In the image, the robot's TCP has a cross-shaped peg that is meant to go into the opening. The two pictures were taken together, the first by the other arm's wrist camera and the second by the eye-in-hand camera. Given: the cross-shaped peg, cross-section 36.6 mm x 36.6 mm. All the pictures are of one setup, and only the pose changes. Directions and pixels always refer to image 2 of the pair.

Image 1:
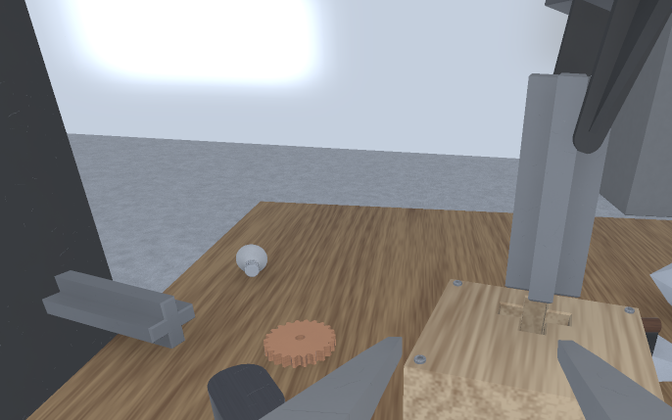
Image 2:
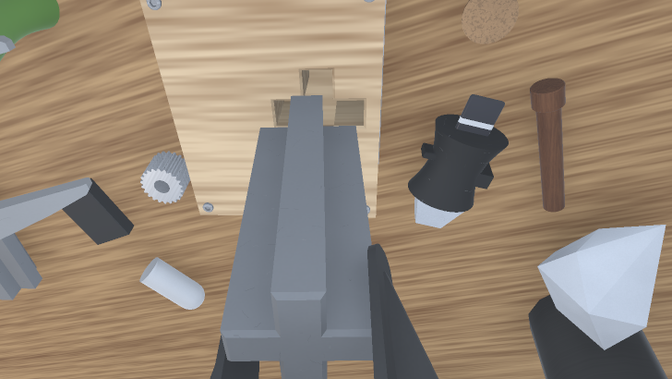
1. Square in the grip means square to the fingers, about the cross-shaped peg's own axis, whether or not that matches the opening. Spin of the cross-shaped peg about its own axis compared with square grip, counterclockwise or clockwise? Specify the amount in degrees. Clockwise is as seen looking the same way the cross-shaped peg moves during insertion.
Clockwise, 23°

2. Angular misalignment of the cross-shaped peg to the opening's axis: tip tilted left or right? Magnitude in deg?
Left, 5°

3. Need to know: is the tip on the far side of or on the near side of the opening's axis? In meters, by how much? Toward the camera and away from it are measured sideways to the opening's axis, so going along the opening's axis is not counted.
Far side, 0.0024 m

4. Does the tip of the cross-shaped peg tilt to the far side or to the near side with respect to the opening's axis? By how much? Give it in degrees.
Far side, 2°

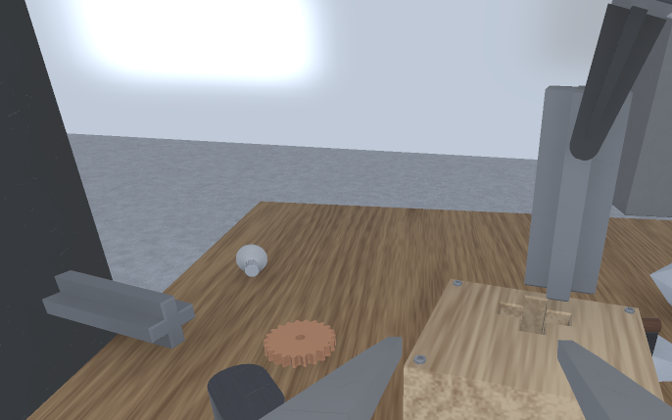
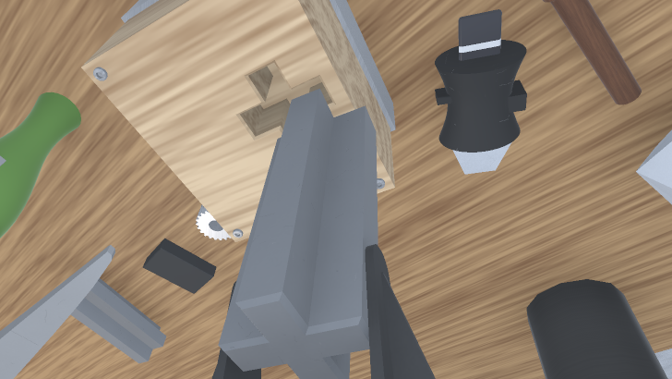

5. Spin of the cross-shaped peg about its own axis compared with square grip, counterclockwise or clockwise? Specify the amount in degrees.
0°

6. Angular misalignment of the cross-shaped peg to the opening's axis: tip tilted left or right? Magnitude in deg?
Right, 1°

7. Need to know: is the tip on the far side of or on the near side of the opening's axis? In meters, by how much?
Far side, 0.0003 m

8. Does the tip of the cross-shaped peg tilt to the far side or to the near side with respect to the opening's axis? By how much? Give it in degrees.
Far side, 2°

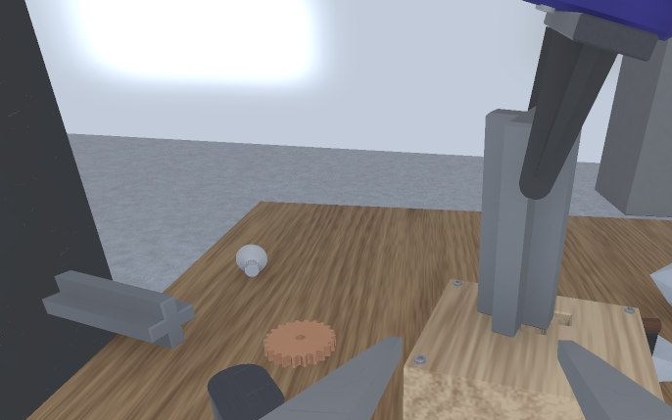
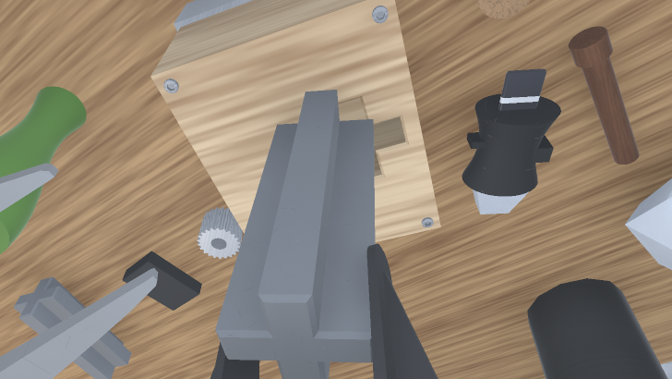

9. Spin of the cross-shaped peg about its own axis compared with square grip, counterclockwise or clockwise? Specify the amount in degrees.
Clockwise, 19°

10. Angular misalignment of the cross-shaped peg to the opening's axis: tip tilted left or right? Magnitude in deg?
Right, 5°

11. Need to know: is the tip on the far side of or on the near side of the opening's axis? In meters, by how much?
Near side, 0.0074 m

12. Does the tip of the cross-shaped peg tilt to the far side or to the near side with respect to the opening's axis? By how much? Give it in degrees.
Far side, 1°

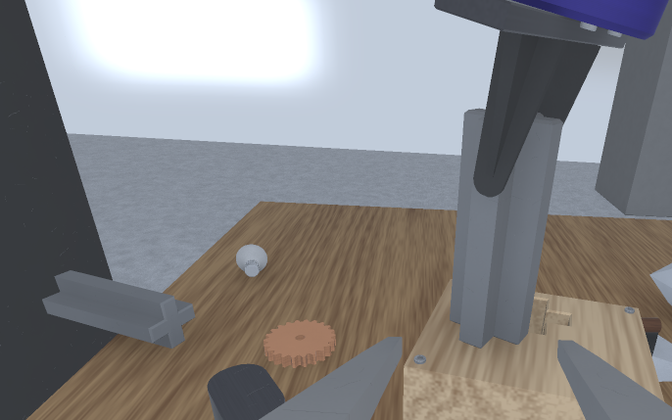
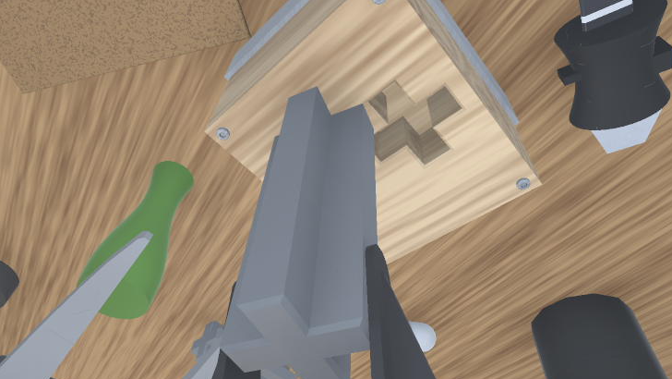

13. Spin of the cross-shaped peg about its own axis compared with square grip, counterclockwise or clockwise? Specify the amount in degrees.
0°

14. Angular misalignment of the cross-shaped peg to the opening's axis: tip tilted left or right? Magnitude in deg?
0°

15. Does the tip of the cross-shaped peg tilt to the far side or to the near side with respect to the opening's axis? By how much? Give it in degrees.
0°
